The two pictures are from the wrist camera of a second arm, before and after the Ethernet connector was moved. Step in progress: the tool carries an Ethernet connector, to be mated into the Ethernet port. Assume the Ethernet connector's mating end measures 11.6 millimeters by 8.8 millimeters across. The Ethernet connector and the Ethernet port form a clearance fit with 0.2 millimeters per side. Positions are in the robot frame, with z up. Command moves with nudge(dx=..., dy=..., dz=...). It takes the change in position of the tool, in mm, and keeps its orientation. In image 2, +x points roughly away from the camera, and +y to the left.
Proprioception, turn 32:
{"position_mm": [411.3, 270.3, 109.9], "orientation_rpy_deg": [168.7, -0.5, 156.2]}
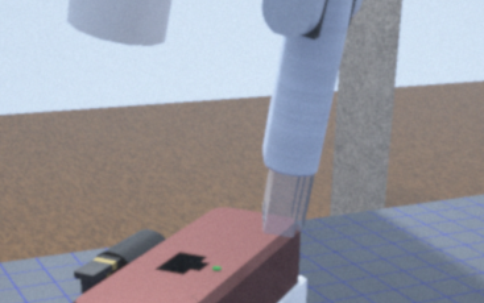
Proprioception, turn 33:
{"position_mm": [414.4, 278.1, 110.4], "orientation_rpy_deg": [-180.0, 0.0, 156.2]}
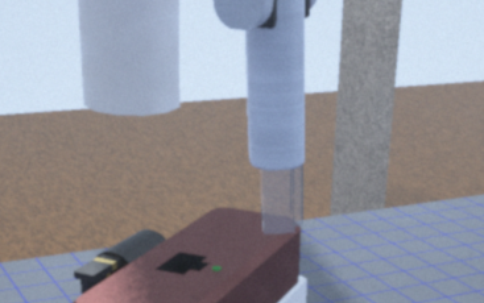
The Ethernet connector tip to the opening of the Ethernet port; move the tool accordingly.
nudge(dx=-1.0, dy=21.0, dz=-9.3)

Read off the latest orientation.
[-180.0, 0.0, 156.2]

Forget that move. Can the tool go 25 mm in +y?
nudge(dx=0.0, dy=25.0, dz=0.0)

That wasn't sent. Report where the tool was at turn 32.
[411.3, 270.3, 109.9]
